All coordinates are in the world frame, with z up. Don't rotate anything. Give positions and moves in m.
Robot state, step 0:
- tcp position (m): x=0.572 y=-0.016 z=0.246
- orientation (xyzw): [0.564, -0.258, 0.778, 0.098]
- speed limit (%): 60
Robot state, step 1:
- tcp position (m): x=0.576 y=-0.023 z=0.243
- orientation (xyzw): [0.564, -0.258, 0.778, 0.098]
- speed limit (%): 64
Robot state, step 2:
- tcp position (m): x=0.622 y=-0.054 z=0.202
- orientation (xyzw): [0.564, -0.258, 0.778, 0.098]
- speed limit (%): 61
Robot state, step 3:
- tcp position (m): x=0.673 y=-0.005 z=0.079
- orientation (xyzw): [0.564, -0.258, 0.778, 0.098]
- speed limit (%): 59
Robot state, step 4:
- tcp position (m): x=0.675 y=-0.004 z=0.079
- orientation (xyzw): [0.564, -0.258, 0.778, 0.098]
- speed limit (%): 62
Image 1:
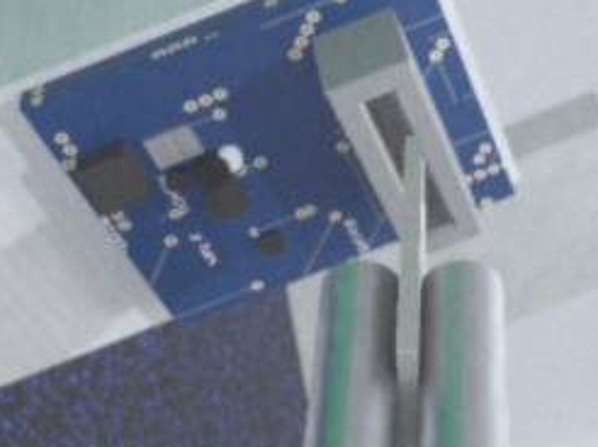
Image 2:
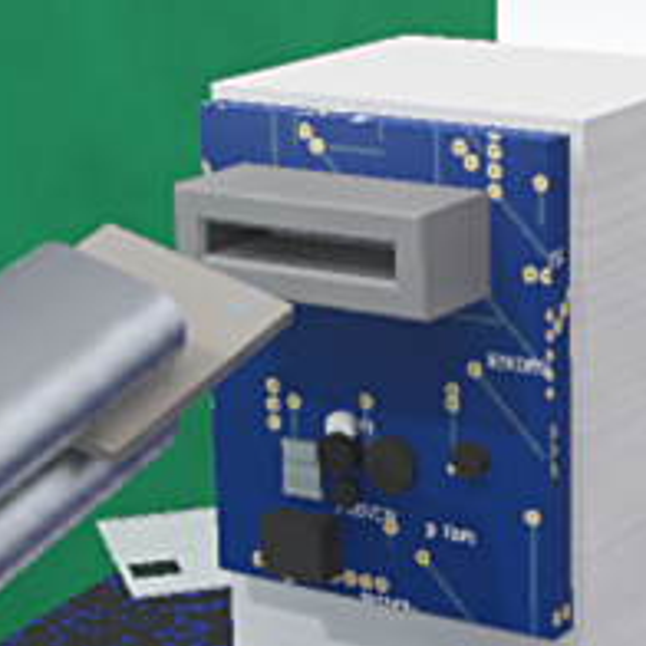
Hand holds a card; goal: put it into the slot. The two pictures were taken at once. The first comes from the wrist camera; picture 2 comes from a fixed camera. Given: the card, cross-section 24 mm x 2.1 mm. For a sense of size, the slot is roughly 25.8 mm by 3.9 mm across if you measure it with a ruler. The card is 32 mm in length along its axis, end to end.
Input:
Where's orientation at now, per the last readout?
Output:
[0.564, -0.258, 0.778, 0.098]

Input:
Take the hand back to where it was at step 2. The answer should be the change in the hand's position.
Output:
x=-0.053 y=-0.050 z=0.123
